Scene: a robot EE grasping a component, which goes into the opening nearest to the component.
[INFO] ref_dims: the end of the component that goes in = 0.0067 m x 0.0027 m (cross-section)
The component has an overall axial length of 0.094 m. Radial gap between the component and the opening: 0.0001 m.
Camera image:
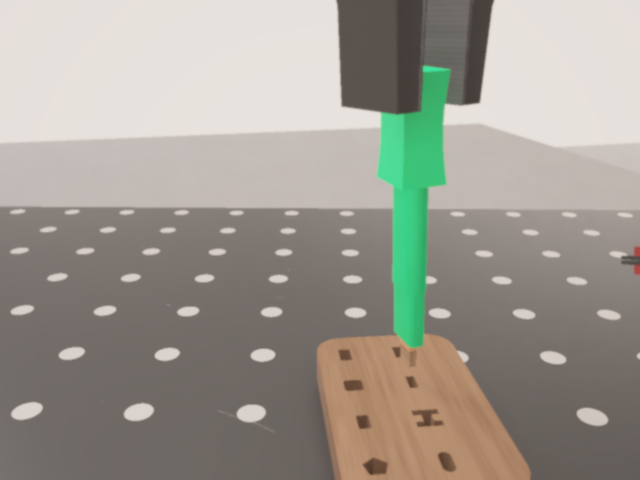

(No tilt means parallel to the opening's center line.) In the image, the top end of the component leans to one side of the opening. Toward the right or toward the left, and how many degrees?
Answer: Toward the left, 2°
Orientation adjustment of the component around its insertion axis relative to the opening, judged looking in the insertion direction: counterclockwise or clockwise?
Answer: clockwise
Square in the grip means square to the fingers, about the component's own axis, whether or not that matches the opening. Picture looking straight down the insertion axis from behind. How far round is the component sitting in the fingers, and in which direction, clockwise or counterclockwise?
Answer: 22° clockwise
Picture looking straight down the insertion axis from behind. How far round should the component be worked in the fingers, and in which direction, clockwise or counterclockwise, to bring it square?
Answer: 22° counterclockwise
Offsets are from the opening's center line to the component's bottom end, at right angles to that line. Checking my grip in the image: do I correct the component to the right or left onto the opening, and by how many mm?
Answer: Right, 2 mm
